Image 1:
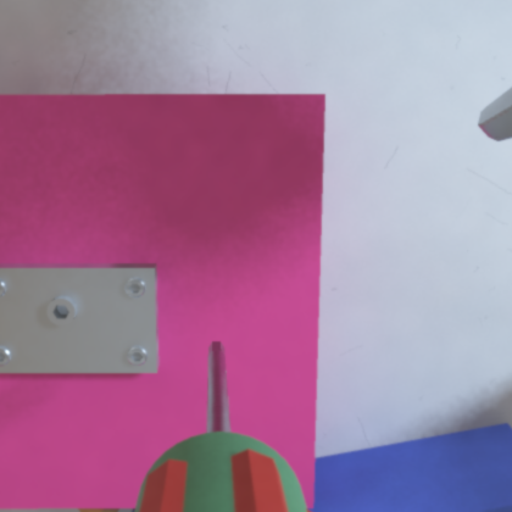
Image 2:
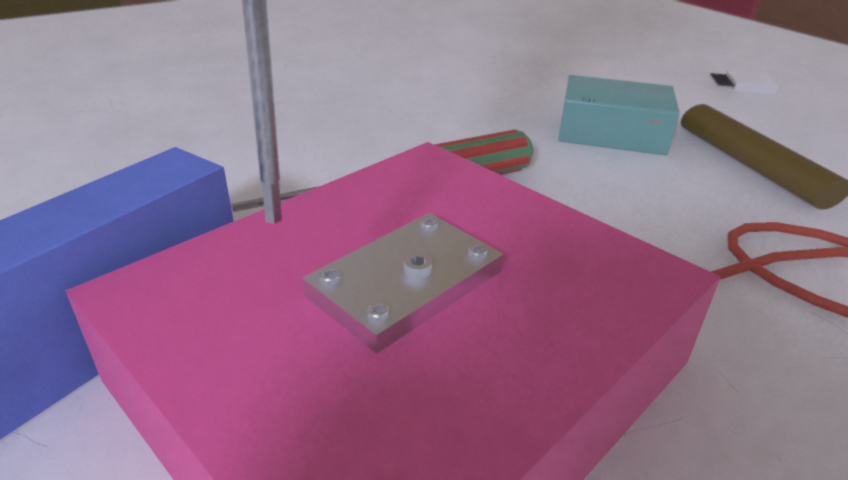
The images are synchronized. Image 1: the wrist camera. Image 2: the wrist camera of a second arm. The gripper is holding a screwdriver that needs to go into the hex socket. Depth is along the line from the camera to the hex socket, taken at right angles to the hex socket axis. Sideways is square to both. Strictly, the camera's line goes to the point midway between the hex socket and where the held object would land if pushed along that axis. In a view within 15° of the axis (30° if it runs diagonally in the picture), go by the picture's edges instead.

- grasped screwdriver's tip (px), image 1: (216, 347)
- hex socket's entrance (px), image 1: (61, 312)
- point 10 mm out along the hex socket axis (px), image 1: (52, 322)
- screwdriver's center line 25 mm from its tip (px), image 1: (217, 377)
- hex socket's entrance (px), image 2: (418, 260)
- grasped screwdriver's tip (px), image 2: (273, 219)
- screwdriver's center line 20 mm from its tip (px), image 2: (266, 134)
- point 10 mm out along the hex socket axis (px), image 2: (418, 231)
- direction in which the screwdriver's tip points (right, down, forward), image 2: [-0.08, 0.78, 0.63]
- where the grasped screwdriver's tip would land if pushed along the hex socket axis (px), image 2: (289, 336)
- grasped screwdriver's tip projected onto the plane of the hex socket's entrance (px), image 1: (217, 309)
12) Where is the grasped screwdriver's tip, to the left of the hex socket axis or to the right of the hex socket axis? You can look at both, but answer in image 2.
left
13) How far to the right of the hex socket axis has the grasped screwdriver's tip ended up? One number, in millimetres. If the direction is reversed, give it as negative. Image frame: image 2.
-33.9
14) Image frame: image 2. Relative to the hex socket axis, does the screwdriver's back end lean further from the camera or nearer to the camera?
nearer
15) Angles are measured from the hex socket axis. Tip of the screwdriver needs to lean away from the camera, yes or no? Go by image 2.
No
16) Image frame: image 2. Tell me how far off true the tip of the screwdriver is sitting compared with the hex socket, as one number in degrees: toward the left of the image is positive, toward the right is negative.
3°
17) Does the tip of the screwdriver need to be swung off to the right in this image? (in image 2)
Yes.
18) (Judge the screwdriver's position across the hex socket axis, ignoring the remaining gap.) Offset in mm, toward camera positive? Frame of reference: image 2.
27.6 mm
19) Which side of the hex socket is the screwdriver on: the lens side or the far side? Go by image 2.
the lens side
